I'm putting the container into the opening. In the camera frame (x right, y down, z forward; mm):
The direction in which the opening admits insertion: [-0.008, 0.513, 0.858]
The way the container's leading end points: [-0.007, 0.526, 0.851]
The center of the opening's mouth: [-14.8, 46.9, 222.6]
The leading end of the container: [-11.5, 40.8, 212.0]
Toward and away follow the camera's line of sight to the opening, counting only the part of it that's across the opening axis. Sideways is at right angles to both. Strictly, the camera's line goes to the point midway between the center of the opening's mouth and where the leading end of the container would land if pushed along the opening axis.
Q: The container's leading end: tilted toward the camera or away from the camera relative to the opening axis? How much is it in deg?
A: Toward, 1°

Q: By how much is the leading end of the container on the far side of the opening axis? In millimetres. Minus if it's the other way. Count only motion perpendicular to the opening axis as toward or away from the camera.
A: -1

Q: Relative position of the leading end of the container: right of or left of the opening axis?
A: Right
